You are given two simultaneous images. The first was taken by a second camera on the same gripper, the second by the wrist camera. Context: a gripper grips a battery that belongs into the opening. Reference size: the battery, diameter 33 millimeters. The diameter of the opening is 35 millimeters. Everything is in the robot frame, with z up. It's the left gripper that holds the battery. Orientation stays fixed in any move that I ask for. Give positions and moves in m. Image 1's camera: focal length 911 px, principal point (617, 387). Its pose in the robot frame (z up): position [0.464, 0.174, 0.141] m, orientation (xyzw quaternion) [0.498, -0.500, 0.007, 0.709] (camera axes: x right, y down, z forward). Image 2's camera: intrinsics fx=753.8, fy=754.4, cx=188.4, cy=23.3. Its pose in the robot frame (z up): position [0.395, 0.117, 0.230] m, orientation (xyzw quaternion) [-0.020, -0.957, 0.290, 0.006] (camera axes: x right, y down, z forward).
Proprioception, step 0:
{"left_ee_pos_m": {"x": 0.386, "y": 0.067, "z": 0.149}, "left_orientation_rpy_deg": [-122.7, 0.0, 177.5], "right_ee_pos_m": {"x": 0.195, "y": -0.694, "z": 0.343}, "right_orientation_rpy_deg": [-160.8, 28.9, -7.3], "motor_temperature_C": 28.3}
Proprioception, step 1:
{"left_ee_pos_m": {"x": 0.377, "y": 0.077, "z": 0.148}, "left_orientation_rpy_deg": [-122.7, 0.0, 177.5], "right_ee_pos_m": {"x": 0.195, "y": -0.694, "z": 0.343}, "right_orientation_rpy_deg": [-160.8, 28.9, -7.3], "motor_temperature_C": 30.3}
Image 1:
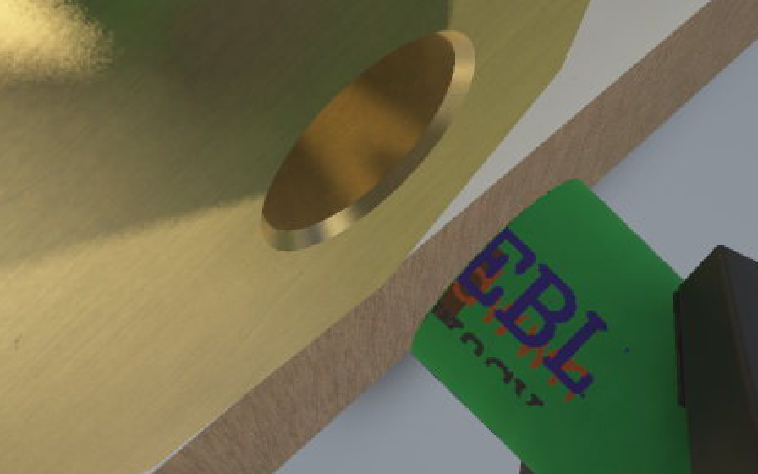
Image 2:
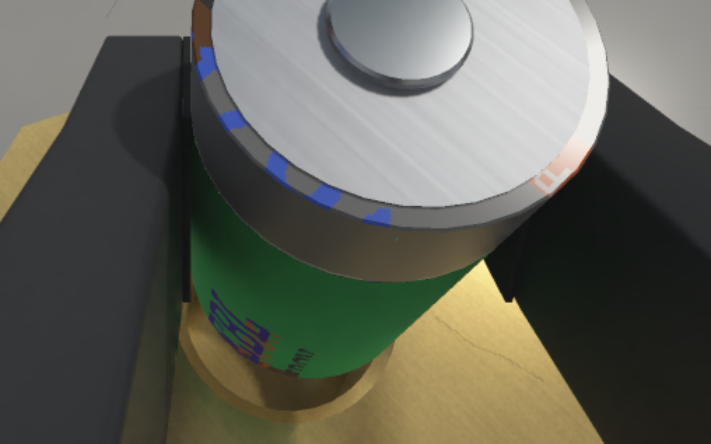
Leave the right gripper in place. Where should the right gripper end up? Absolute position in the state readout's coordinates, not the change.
{"x": 0.195, "y": -0.694, "z": 0.343}
